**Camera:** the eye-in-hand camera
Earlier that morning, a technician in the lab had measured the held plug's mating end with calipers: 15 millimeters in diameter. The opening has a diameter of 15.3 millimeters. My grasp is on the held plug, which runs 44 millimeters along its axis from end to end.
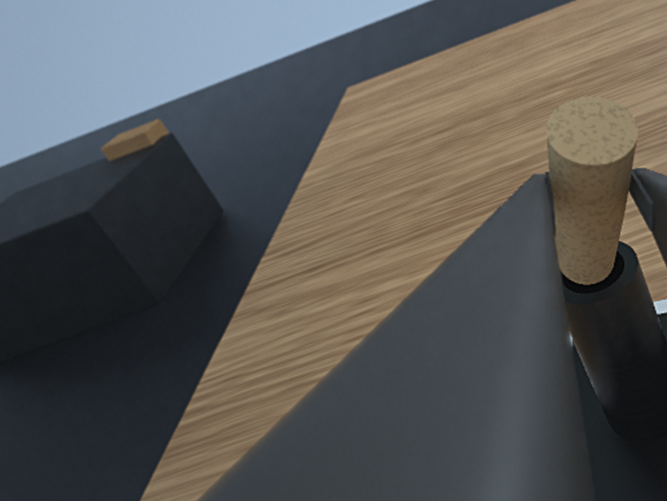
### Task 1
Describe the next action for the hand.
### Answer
Swing the held plug's top 12 deg left and 25 deg farther from the camera, pivoting on its bottom. Shift the held plug 0.6 mm right and 1.6 mm farther from the camera. Then slide it straight in.
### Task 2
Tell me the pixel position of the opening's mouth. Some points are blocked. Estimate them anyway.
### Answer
[592, 269]
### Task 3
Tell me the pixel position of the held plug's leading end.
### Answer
[585, 258]
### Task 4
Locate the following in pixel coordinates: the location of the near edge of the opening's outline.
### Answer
[601, 290]
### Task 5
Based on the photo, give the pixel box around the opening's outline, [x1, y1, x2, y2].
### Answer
[562, 247, 624, 293]
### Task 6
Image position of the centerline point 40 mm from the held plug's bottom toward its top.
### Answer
[591, 145]
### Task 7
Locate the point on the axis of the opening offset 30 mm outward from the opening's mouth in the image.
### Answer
[551, 163]
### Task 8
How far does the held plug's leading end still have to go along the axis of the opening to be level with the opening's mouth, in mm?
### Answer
5.0 mm
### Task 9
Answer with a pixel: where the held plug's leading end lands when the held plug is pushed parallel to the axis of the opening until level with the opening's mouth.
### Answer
[592, 274]
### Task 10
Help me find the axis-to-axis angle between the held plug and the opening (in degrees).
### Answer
28 deg
